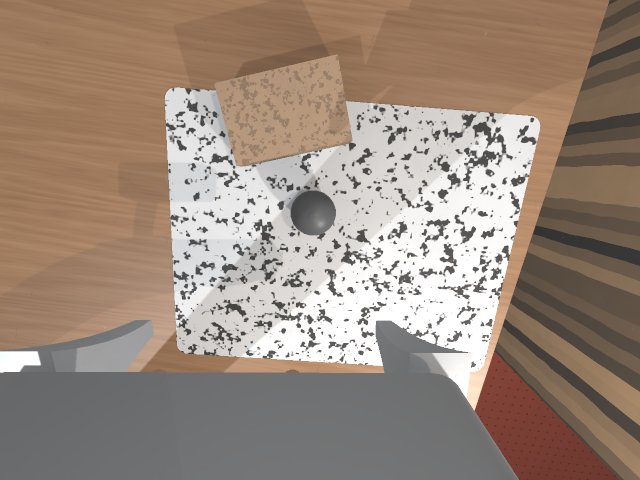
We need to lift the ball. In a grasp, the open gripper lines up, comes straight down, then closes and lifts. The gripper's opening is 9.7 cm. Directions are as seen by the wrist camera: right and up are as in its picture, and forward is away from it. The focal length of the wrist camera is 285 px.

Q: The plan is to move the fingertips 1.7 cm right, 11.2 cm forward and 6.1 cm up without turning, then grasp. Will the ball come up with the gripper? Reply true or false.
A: true

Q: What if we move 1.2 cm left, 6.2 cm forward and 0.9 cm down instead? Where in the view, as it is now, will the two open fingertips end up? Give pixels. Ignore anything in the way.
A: [190, 311] and [339, 311]

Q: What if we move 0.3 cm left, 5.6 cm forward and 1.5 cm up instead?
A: [199, 276] and [353, 277]

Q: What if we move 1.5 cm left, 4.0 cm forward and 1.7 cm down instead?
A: [168, 335] and [336, 335]

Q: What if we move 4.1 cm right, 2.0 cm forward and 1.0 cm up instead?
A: [256, 295] and [448, 295]
